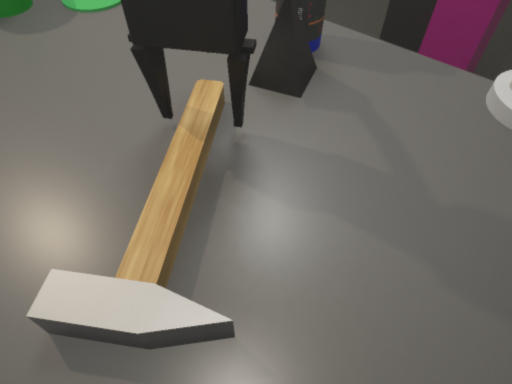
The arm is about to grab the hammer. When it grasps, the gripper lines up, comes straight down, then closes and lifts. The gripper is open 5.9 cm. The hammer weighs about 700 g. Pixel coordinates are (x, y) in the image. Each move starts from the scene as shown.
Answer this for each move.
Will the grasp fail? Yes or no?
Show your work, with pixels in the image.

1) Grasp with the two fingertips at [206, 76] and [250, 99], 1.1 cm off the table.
Way in: clear.
Between the pads: nothing. They close 0.6 cm to the side of it.
Answer: Yes

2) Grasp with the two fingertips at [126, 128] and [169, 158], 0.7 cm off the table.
Way in: a finger hits the hammer at [170, 144].
Answer: Yes
